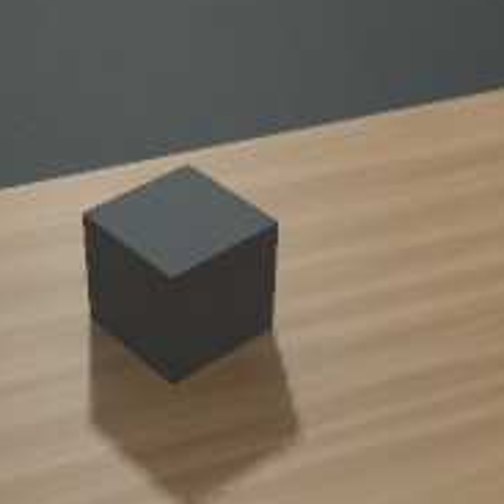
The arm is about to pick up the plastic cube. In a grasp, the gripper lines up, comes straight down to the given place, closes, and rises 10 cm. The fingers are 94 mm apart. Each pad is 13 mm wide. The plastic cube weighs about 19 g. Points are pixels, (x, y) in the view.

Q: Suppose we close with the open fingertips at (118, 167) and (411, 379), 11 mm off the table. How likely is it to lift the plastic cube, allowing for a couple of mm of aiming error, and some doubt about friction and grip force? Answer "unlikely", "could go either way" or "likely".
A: could go either way
